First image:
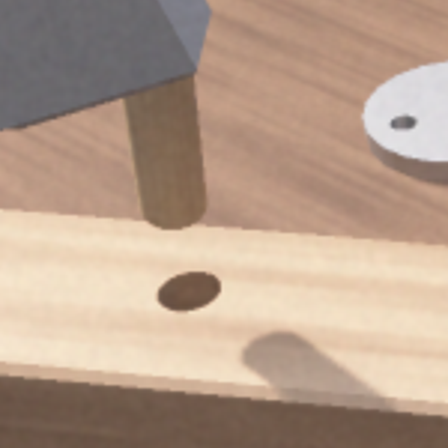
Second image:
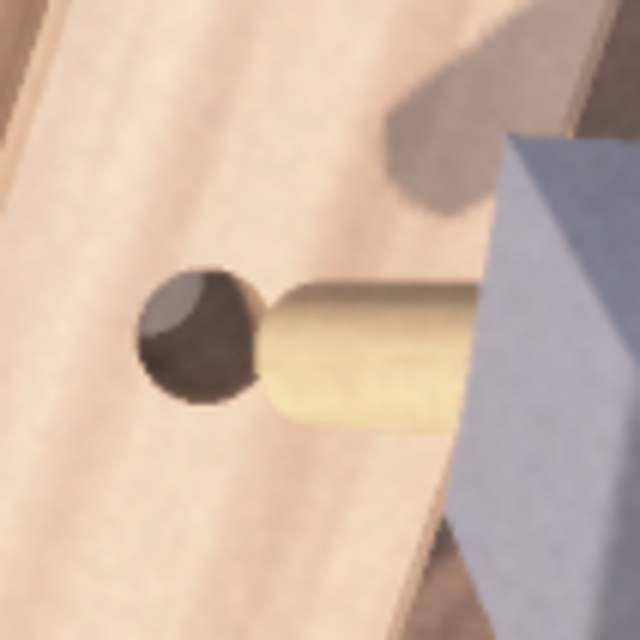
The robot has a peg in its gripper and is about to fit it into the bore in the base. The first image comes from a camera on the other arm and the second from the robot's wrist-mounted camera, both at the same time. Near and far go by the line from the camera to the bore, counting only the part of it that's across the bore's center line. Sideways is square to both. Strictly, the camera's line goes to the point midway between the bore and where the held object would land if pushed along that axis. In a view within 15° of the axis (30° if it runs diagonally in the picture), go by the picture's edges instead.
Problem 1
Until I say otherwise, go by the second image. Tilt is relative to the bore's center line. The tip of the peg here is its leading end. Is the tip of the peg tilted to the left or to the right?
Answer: The tip is tilted to the left.

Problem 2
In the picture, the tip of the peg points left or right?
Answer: left

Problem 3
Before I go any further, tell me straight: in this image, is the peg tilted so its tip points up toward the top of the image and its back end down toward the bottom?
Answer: No

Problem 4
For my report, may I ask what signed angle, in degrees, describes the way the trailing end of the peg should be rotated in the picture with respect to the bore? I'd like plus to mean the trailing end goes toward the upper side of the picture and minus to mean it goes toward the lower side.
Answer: -8°

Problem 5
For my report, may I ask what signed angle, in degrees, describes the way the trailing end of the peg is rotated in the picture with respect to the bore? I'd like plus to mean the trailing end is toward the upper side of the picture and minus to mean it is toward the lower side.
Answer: +8°

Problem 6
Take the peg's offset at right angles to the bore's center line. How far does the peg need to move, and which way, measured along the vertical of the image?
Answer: 1.1 mm toward the bottom

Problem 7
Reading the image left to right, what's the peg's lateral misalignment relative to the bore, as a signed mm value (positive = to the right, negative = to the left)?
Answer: +2.6 mm

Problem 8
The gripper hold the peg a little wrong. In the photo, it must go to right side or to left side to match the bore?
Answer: Left side
